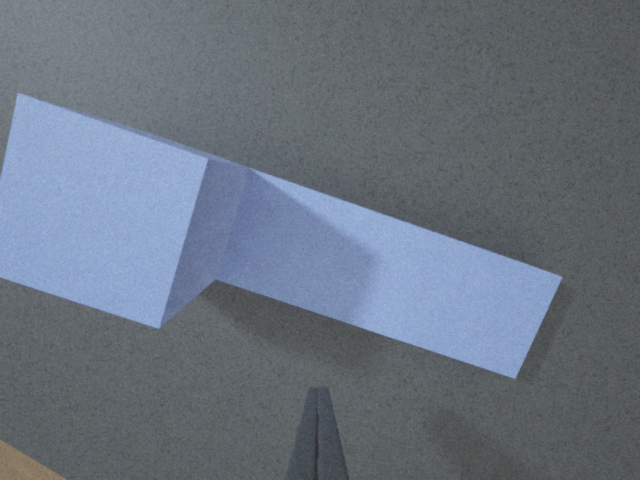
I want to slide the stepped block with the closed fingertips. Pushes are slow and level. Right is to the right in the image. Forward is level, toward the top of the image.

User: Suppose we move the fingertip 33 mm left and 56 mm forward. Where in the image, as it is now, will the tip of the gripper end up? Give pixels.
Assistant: [189, 200]

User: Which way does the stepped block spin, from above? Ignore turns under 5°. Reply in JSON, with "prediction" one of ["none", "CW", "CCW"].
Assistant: {"prediction": "none"}

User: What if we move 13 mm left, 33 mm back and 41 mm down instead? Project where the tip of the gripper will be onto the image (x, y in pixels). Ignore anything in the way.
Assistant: [287, 414]

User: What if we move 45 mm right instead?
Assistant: [478, 402]

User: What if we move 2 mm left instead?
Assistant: [311, 401]

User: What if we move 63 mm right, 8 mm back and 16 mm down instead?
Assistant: [511, 395]

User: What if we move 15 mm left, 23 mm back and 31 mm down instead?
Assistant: [279, 406]
